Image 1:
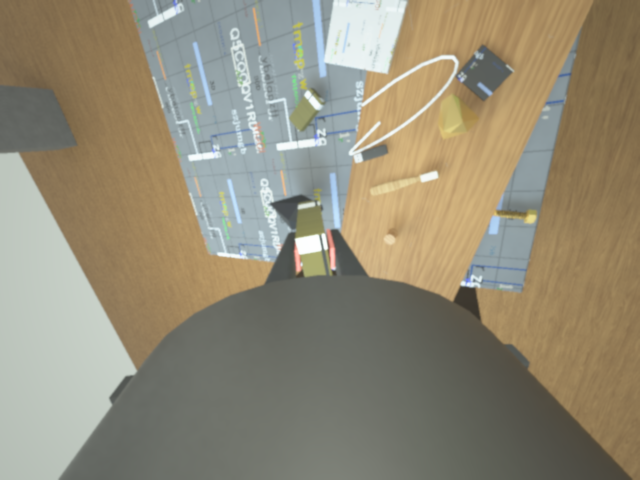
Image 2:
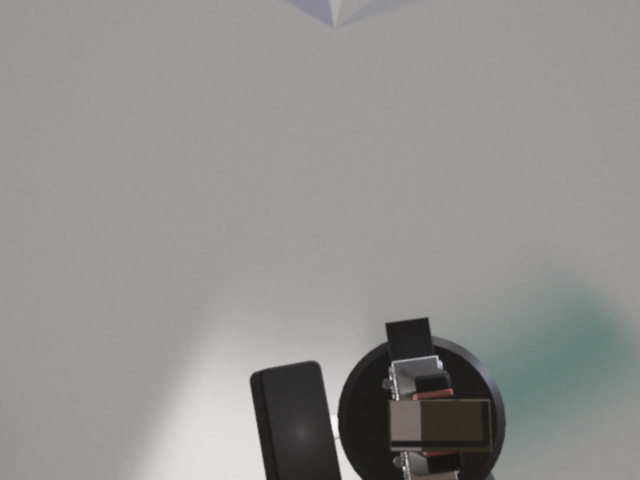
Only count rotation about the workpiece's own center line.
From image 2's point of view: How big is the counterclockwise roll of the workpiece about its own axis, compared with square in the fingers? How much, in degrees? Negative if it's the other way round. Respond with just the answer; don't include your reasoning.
-7
